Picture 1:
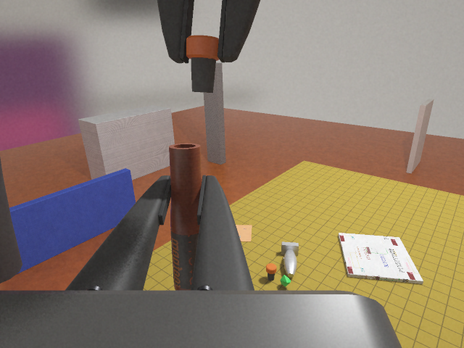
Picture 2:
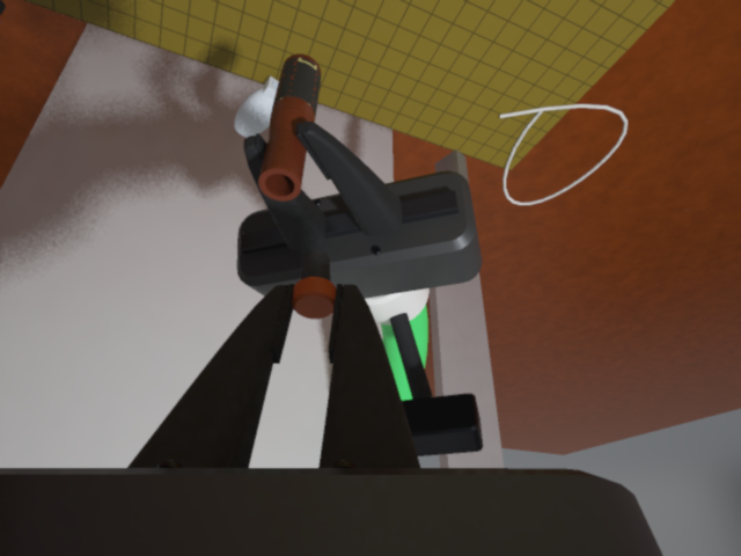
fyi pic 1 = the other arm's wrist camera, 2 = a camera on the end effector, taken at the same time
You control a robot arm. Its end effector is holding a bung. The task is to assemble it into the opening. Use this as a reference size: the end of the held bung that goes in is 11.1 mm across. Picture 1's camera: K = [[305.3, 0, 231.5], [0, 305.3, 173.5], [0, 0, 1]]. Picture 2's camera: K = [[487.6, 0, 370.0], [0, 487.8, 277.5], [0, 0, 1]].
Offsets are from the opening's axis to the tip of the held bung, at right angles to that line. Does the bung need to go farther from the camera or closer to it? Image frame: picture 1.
Farther from the camera, by 18 mm.

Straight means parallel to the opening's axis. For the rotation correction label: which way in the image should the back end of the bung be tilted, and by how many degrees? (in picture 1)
Left, 3°

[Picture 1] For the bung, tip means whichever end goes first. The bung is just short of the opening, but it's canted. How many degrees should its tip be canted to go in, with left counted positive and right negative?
-3°

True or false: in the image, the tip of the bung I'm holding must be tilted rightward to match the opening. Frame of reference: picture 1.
True

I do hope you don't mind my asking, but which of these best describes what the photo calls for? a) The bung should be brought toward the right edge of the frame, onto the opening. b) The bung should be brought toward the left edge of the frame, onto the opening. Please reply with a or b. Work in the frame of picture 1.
b
